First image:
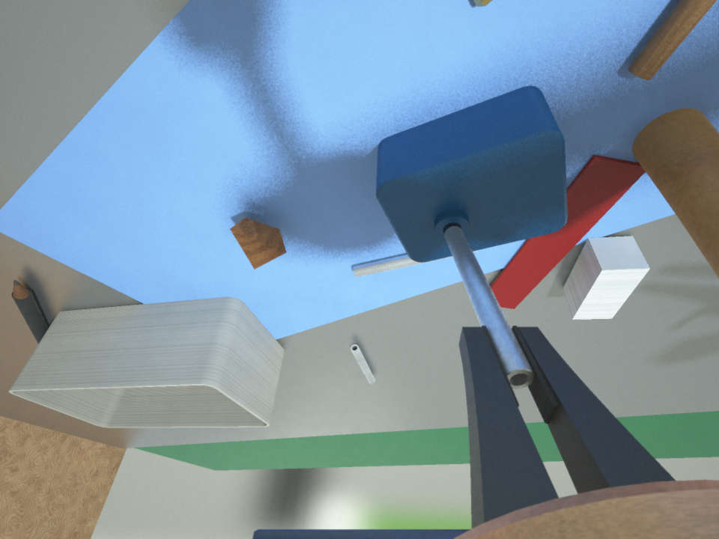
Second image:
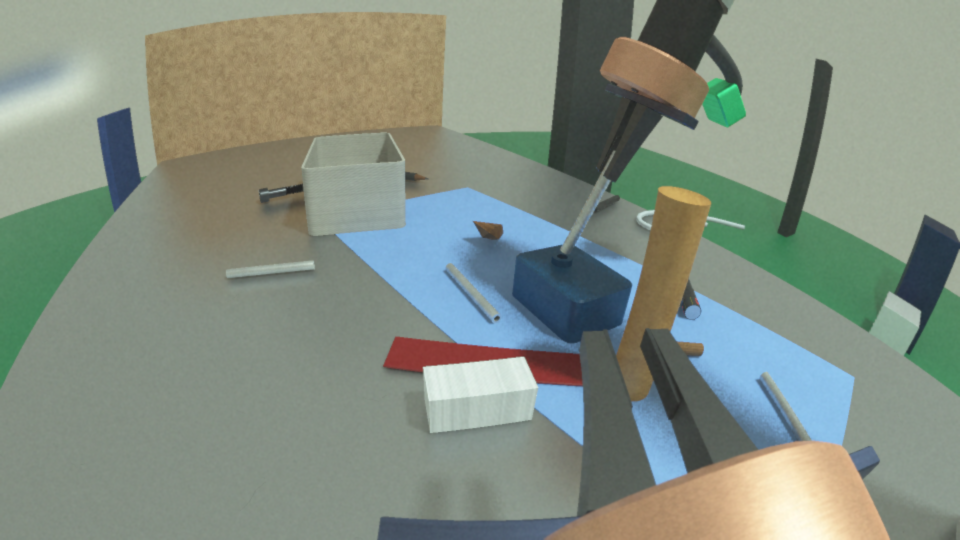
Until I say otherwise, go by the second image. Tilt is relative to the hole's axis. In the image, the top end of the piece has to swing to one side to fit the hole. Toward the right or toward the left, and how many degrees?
Toward the left, 19°

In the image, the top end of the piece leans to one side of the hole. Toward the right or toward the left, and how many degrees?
Toward the right, 19°

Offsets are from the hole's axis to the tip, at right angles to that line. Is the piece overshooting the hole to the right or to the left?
right

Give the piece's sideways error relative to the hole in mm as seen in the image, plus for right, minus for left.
+1.1 mm
